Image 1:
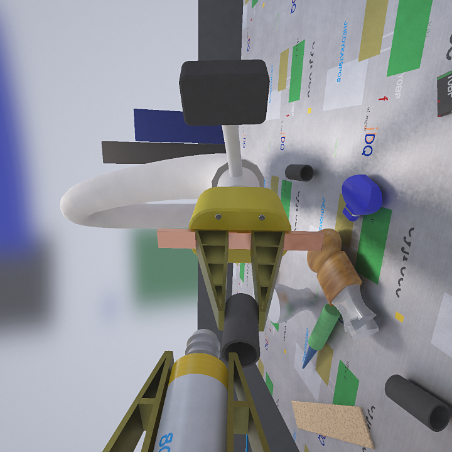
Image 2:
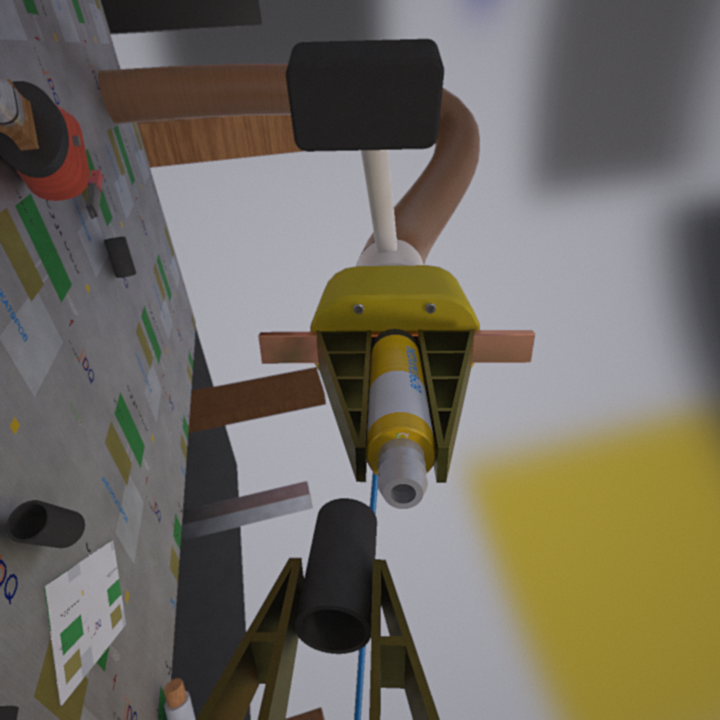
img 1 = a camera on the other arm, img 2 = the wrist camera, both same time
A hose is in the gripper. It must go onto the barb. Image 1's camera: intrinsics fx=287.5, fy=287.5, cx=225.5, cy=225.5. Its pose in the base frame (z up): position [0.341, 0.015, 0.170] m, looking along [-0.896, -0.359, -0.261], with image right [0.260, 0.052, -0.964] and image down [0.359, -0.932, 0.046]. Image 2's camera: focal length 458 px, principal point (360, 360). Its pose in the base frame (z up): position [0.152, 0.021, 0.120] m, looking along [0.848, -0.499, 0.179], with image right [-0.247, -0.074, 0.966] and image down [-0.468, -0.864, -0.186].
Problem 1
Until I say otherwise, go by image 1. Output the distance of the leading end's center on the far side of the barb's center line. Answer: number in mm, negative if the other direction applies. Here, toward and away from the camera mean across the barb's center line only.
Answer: 9
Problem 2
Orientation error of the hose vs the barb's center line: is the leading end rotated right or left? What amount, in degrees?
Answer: Left, 2 deg
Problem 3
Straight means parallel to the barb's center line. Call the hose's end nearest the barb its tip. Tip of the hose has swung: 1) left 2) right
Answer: 1
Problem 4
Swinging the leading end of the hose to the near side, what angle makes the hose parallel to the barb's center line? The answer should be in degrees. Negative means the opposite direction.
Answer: -1
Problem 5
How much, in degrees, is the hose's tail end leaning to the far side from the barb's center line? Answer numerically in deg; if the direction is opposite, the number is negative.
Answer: 1
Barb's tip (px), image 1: (204, 338)
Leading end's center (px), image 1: (240, 354)
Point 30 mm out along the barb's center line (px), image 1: (209, 294)
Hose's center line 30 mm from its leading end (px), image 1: (241, 310)
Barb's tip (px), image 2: (403, 493)
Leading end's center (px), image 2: (347, 520)
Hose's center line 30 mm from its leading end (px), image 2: (334, 616)
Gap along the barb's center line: 0 mm
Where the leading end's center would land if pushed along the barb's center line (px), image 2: (347, 519)
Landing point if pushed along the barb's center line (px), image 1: (240, 355)
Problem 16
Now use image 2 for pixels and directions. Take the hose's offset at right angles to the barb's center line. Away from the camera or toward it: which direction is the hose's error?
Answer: Away from the camera.
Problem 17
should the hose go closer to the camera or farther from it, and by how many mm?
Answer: closer to the camera, 10 mm
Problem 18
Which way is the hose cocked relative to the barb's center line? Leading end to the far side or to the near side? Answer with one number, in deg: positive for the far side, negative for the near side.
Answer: -1
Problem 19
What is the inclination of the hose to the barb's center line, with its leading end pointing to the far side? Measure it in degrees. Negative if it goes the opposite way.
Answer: -1
